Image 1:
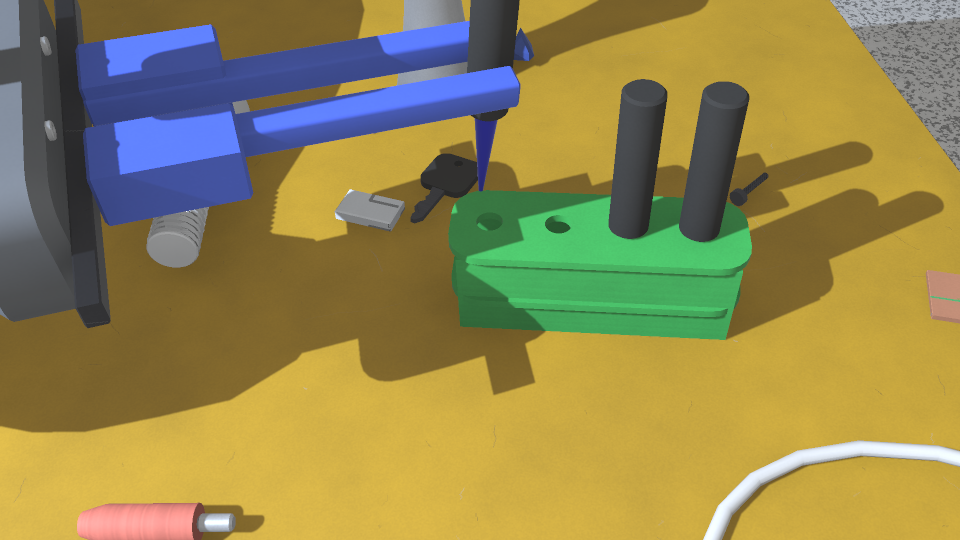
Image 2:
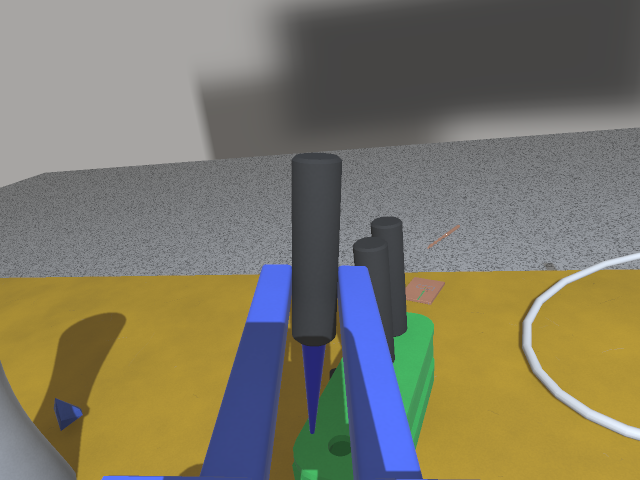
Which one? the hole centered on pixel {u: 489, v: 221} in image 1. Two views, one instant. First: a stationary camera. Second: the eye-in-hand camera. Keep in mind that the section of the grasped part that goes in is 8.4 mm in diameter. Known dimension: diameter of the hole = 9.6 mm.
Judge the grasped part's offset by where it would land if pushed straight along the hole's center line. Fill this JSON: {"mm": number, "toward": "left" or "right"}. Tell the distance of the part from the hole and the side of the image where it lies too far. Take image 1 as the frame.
{"mm": 2.7, "toward": "left"}

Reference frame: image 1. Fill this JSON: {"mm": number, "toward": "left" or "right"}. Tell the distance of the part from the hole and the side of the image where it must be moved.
{"mm": 2.7, "toward": "right"}

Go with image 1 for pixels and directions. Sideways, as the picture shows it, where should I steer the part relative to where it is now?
Further right

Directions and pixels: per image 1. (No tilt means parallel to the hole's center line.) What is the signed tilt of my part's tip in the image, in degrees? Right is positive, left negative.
-4.5°

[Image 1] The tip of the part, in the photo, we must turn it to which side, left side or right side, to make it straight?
right

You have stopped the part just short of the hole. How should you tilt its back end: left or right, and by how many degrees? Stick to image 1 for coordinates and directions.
Left, 4.5°

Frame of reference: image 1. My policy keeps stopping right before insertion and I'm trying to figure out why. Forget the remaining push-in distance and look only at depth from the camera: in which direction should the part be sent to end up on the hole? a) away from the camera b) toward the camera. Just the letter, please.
b

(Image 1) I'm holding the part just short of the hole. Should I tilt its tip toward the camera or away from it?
Toward the camera.
